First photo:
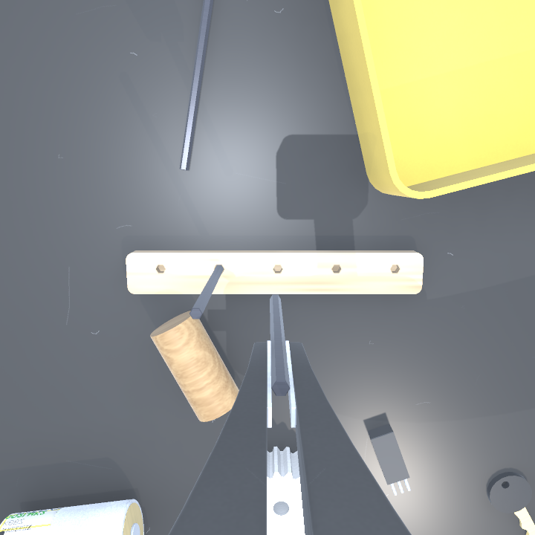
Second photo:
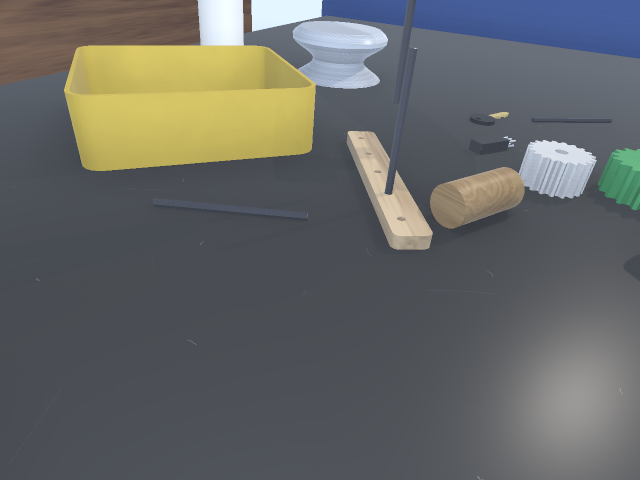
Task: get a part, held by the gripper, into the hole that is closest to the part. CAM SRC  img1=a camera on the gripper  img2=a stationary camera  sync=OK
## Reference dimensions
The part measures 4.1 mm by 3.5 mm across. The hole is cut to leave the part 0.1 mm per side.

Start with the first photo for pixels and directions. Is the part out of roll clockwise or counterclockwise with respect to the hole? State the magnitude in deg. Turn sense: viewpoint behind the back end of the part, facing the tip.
0 deg
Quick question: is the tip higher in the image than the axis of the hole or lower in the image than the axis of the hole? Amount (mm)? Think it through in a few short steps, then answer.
Tip at (275, 299), hole at (277, 269)
Gap along the axis ≈ 40.1 mm
Pushed straight in, it lands at (273, 276)
Its miss has a component of 7.7 px down in the image
Scale that way ≈ 2.18 px/mm
Offset = 7.7 / 2.18 = 3.5 mm
Answer: lower, 3.5 mm
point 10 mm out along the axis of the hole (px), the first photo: (278, 273)
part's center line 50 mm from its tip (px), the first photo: (278, 345)
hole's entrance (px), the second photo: (377, 171)
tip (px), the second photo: (395, 102)
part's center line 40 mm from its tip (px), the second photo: (409, 18)
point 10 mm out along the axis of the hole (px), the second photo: (380, 155)
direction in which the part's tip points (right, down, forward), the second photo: [-0.07, 0.83, 0.55]
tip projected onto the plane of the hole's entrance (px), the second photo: (384, 172)
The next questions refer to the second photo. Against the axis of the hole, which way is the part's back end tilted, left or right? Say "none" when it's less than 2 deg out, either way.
none
